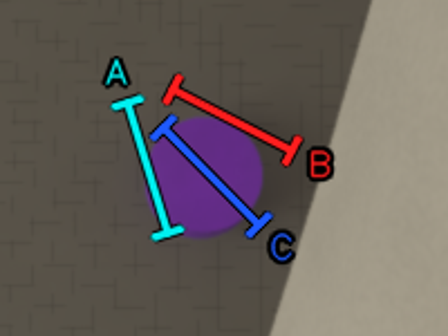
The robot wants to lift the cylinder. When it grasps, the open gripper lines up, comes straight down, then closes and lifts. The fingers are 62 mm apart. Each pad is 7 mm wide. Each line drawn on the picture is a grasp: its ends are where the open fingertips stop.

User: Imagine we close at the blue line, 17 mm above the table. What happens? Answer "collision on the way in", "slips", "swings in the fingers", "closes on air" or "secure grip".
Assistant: secure grip
